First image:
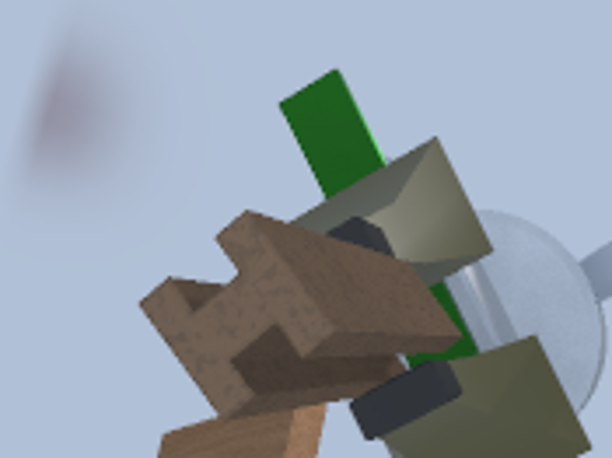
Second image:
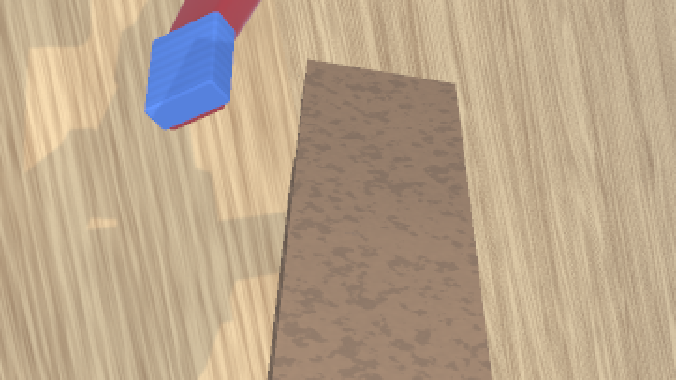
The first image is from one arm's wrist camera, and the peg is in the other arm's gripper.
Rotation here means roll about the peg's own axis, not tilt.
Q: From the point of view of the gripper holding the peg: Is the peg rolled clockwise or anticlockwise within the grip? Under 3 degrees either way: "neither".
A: Clockwise
